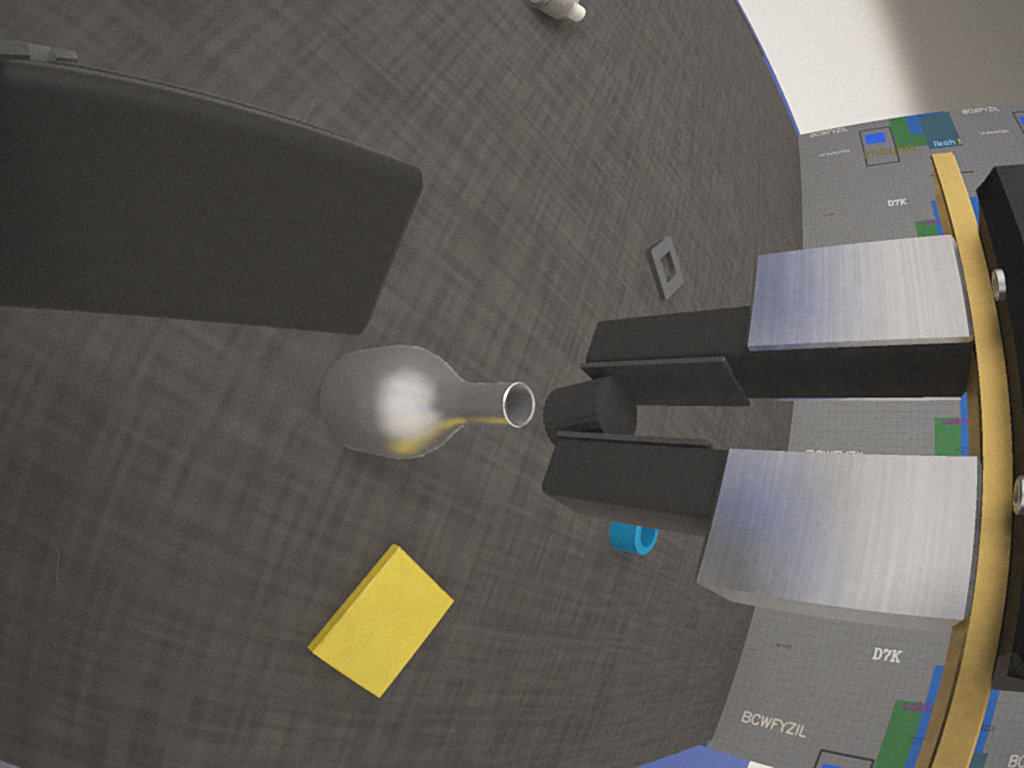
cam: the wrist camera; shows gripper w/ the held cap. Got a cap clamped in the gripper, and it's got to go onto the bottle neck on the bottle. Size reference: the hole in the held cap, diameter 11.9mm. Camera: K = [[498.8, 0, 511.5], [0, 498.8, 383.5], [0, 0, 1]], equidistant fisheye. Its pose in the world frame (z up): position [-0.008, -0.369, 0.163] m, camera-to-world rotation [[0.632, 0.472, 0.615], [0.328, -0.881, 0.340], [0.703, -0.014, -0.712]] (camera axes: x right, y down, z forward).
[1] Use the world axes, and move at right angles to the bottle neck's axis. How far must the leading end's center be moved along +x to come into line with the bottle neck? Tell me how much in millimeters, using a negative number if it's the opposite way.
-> -6.7

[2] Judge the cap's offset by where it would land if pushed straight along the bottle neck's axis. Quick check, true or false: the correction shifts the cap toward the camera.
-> True

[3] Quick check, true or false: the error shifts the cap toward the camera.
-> False

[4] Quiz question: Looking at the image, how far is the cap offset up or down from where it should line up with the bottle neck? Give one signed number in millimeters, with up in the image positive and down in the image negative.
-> -3.2 mm

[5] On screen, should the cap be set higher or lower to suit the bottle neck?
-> higher

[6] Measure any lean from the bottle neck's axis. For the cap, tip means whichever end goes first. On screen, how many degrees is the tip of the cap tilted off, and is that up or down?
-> 10°, down

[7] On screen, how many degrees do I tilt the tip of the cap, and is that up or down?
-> 10°, up

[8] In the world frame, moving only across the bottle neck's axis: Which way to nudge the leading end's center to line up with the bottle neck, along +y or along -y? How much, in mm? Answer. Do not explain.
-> +y, 0.5 mm

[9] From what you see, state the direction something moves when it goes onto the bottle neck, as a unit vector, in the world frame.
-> [0.00, 0.00, -1.00]

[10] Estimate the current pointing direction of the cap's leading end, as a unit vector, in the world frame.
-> [0.11, -0.13, -0.99]

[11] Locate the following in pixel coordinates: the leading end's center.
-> (565, 419)

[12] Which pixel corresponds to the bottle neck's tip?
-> (520, 404)

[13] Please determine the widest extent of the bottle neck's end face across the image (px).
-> 45 px

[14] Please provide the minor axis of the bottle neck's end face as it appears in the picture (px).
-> 31 px

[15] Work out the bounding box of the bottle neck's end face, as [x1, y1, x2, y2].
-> [503, 382, 535, 427]

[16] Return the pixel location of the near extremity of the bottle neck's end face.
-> (503, 404)

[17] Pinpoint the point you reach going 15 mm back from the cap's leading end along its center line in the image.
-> (615, 410)

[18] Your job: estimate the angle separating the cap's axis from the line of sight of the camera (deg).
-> 49°

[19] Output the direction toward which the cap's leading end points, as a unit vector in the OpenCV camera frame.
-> [-0.67, 0.18, 0.72]

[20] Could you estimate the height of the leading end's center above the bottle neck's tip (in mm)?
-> 9.5 mm

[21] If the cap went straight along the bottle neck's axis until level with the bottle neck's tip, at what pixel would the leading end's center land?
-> (536, 418)

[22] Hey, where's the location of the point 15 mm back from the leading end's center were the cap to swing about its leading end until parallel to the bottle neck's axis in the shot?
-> (618, 421)
